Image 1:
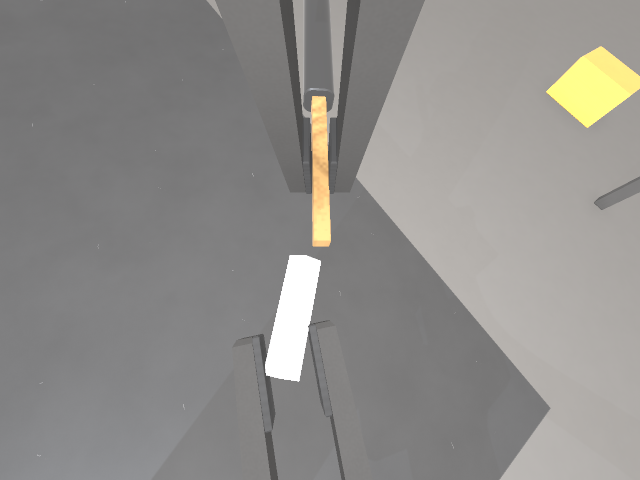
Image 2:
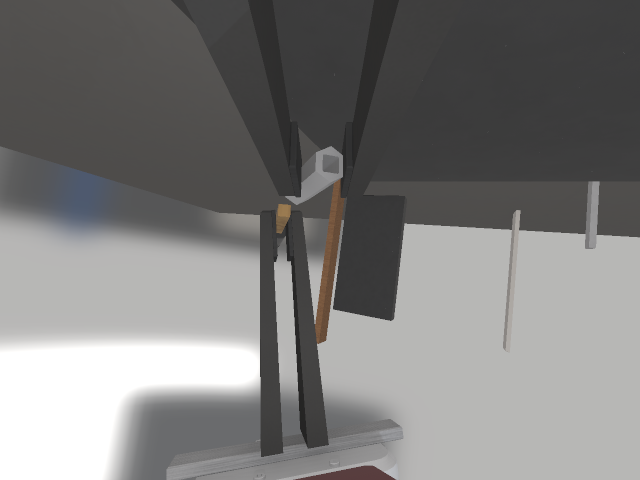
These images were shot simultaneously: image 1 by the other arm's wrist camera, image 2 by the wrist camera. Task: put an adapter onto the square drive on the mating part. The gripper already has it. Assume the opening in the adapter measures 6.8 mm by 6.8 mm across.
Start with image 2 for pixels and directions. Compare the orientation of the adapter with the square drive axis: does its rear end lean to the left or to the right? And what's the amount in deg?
right, 11°
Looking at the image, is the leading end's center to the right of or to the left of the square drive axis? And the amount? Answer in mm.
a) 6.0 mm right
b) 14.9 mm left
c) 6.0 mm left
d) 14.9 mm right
a
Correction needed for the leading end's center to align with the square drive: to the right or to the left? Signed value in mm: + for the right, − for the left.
-6.0
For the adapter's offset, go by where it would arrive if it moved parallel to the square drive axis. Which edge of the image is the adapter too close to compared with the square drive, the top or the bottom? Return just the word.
top
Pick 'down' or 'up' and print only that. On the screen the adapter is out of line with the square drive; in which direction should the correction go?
down
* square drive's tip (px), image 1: (321, 243)
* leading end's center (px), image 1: (305, 260)
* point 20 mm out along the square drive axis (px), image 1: (322, 297)
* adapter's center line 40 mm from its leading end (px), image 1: (283, 368)
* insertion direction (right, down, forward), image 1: [-0.02, -0.93, 0.37]
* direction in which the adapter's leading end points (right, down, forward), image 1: [0.17, -0.91, 0.37]
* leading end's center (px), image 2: (296, 191)
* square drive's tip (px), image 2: (284, 210)
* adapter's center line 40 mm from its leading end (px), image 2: (328, 166)
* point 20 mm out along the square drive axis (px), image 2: (287, 201)
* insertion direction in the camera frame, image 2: [-0.19, 0.10, 0.98]
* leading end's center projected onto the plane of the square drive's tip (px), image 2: (296, 193)
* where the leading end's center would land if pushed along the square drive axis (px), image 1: (305, 251)
